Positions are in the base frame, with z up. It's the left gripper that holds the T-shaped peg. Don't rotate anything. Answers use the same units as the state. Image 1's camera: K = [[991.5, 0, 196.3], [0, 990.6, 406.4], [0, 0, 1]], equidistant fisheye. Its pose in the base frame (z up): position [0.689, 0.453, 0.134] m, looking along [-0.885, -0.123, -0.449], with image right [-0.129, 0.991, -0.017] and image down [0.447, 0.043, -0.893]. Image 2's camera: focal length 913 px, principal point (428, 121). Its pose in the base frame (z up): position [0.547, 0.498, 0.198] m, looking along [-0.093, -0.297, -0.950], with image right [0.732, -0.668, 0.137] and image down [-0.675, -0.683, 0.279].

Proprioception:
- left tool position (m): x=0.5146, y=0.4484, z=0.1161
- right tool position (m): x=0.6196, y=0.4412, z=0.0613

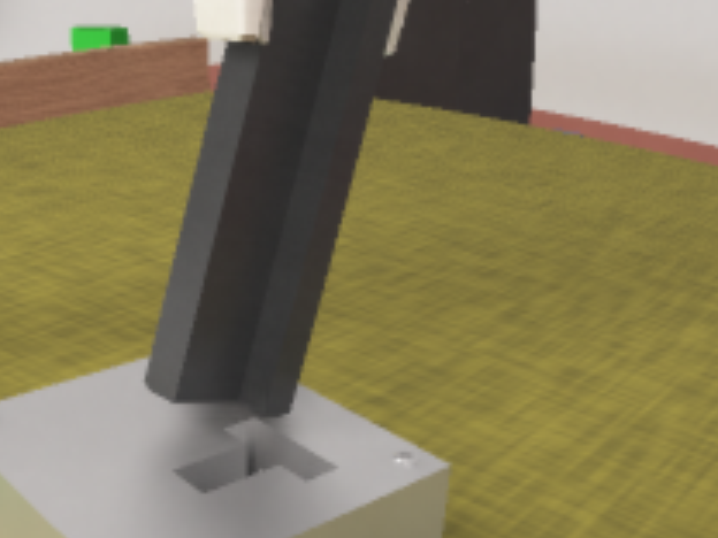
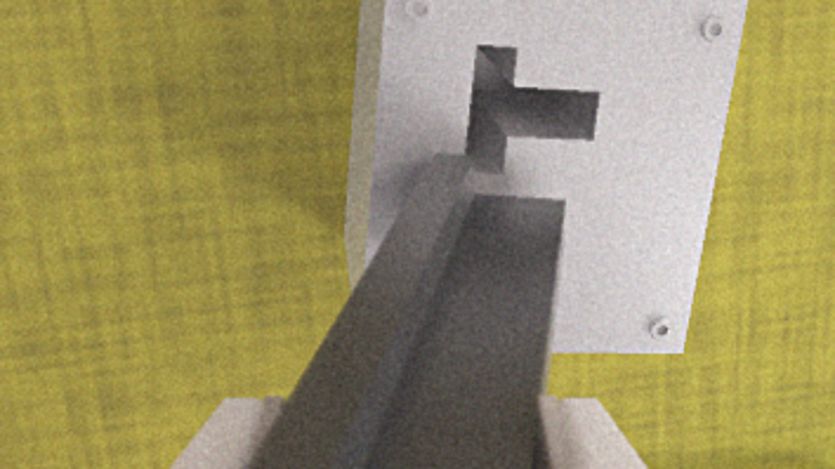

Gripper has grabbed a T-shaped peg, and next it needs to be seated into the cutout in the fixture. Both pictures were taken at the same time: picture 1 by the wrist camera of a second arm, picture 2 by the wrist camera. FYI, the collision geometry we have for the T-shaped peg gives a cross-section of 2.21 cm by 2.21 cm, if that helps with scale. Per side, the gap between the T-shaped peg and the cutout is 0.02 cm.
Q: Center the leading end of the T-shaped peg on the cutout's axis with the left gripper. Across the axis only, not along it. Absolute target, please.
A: x=0.5308, y=0.4569, z=0.1161

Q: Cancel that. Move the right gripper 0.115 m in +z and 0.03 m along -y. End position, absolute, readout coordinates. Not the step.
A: x=0.6196, y=0.4112, z=0.1763
